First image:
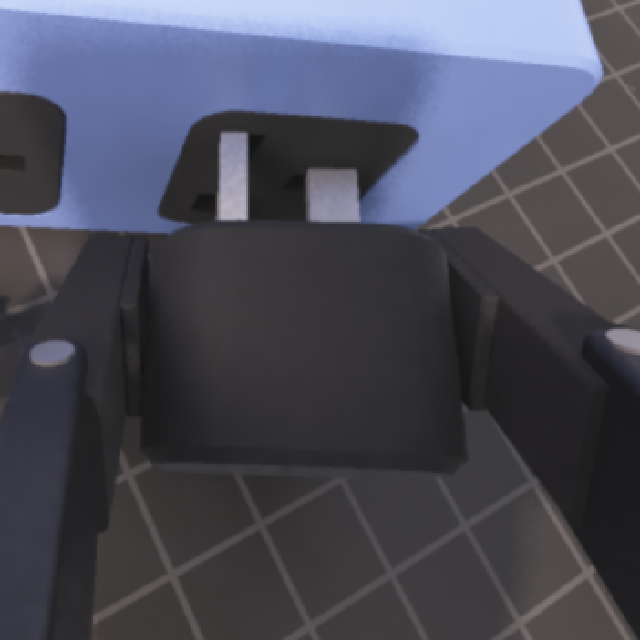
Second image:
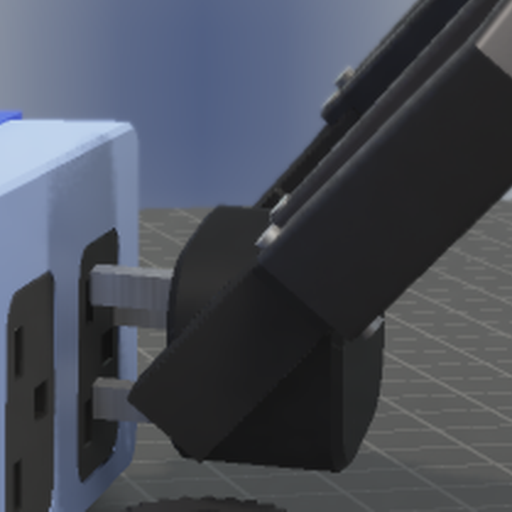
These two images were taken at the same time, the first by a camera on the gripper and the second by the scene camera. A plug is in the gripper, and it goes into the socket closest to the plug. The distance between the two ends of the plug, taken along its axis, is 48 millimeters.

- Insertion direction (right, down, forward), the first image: [-0.03, -0.92, 0.39]
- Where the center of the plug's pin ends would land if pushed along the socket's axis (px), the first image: (285, 165)
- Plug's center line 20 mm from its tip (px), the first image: (288, 283)
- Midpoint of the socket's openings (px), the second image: (99, 353)
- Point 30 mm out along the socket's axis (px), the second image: (260, 359)

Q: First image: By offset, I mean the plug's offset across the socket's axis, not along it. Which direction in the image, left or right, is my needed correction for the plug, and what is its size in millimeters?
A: Left, 2 mm

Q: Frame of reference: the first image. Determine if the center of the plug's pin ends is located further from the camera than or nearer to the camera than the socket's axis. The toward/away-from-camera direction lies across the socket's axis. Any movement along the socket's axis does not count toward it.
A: Nearer

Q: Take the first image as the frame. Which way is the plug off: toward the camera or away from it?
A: Toward the camera, 6 mm.
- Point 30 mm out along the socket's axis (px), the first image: (291, 345)
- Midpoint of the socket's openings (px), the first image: (275, 180)

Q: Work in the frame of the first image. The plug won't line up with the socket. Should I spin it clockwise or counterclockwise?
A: Spin it 13° clockwise.

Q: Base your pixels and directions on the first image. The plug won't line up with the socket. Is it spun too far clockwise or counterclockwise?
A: It's spun 13° too far counterclockwise.

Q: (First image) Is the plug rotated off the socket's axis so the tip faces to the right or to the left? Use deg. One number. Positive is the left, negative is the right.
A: -4

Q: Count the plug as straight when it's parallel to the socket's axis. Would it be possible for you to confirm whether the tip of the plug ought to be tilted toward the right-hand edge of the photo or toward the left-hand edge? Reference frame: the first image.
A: It ought to be tilted toward the left-hand edge.
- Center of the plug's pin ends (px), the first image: (286, 171)
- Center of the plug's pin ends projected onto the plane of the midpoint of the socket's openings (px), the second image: (99, 321)
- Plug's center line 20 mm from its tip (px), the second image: (211, 330)
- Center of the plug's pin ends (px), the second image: (106, 321)

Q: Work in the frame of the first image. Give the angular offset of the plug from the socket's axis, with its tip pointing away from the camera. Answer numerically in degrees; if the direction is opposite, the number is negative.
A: -1

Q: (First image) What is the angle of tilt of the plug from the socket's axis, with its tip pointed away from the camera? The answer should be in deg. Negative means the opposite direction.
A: -1

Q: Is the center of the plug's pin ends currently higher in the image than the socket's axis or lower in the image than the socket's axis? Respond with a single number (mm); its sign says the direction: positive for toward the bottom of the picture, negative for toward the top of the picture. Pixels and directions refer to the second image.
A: -6

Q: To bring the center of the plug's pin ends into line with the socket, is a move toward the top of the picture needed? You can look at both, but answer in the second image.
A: No
